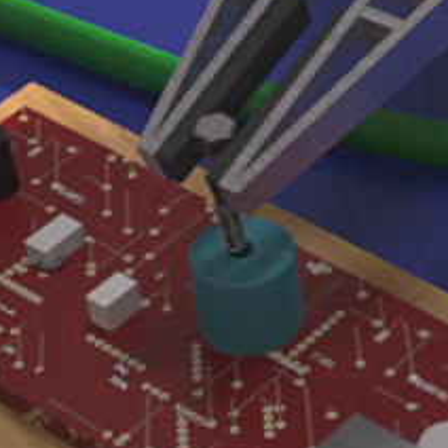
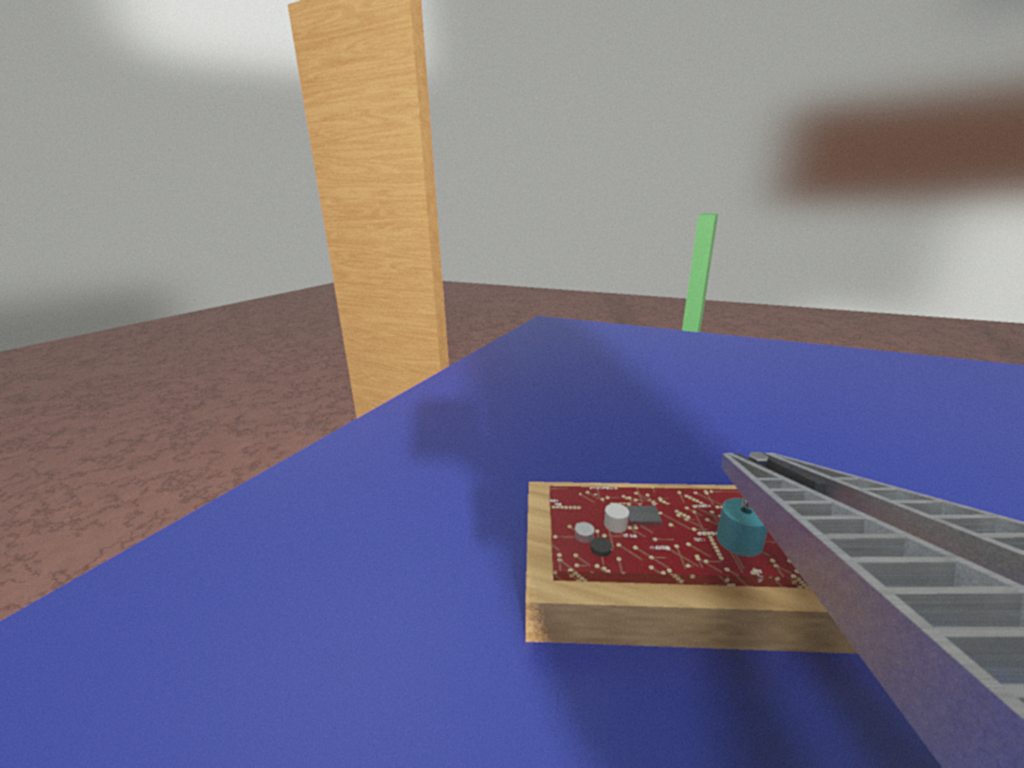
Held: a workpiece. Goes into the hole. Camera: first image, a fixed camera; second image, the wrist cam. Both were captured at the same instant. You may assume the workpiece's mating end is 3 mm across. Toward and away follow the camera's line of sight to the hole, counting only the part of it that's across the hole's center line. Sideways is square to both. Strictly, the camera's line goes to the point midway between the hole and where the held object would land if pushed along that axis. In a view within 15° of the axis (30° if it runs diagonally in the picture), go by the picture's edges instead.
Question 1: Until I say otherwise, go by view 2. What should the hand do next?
Shift the workpiece 1 mm toward the viewer. Then guide it straight in.
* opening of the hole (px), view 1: [241, 249]
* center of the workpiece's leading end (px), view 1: [234, 243]
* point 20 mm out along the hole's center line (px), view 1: [222, 118]
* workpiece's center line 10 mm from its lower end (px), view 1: [223, 180]
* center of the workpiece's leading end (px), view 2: [746, 505]
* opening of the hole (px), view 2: [746, 510]
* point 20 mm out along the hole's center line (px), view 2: [759, 455]
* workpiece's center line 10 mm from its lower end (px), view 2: [753, 478]
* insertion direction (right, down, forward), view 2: [0.01, 0.92, 0.38]
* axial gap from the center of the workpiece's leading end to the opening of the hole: 1 mm
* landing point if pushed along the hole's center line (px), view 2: [746, 509]
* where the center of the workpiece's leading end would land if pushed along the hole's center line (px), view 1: [235, 251]
